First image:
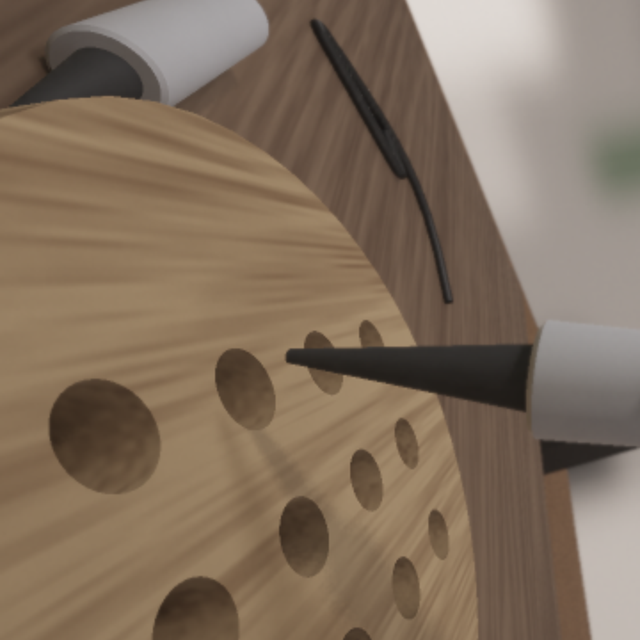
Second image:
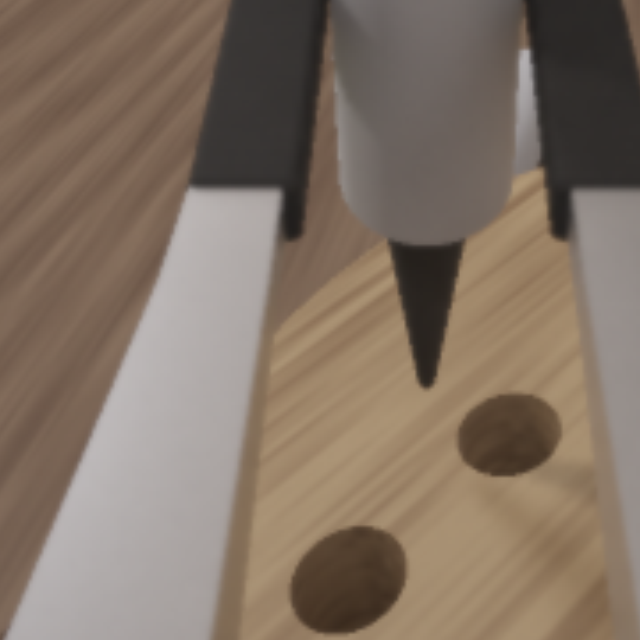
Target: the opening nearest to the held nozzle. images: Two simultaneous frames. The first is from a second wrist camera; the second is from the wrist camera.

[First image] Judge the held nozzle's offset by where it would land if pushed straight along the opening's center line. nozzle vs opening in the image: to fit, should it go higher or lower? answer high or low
low

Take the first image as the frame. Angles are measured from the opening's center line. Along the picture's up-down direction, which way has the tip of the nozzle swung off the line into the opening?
Upward

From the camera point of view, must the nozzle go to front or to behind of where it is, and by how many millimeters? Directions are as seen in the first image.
To behind, 8.8 mm

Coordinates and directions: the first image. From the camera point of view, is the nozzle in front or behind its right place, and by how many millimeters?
In front, 8.8 mm

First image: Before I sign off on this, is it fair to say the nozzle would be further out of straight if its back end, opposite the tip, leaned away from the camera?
No

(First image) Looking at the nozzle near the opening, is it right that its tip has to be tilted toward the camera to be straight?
Yes

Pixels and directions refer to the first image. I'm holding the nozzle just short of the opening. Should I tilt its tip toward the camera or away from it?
Toward the camera.
